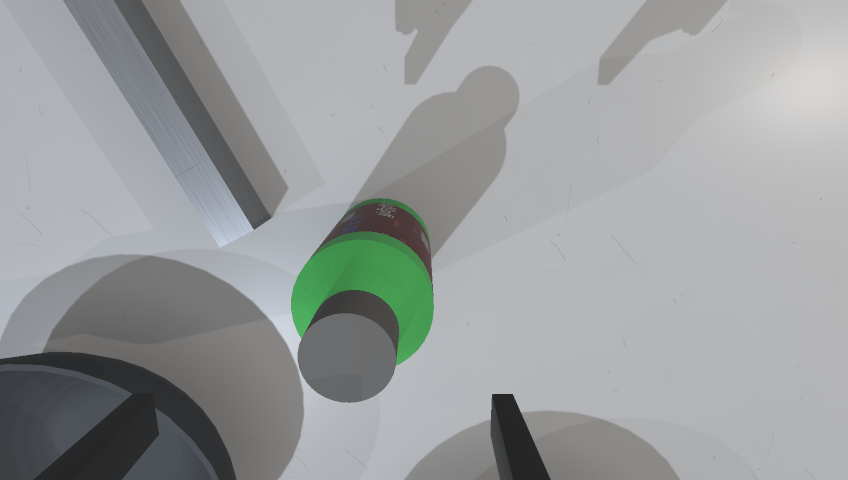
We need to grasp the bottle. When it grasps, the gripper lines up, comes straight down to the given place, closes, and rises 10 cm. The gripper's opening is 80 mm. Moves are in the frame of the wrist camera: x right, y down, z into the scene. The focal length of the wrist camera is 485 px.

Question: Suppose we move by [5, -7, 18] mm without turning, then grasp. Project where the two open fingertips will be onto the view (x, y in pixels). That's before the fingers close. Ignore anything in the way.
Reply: [210, 367] and [499, 367]

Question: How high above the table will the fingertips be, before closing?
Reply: 127 mm

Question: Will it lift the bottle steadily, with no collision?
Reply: No

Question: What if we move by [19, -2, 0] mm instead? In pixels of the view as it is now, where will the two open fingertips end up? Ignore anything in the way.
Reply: [234, 405] and [570, 405]

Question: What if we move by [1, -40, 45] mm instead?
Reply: [234, 246] and [475, 246]

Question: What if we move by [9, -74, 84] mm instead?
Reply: [291, 161] and [484, 162]

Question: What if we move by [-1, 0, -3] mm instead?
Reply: [142, 419] and [486, 419]
